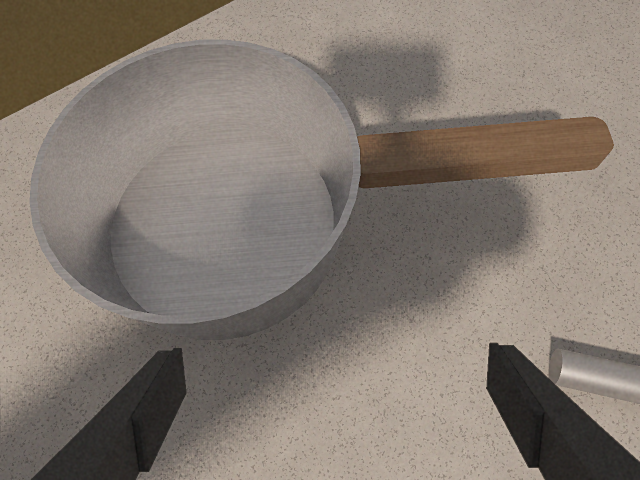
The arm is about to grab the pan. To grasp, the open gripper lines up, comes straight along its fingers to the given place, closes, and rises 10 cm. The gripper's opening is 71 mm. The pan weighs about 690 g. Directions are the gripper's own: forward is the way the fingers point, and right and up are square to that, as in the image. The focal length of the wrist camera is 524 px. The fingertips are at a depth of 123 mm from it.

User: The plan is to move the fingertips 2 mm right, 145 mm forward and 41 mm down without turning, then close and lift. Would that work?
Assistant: No
